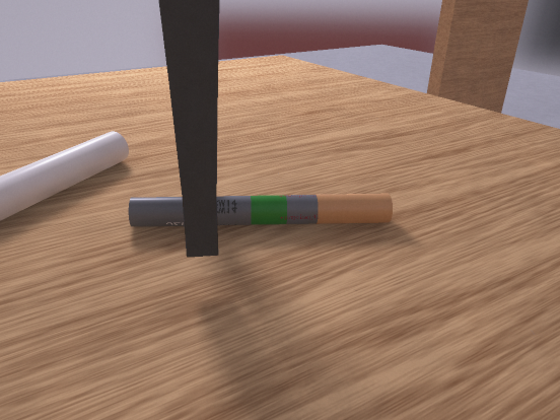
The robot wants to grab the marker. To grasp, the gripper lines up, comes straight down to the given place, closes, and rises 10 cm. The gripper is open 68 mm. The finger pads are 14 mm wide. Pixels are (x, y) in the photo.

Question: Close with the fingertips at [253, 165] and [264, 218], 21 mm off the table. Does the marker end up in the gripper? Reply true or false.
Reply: false
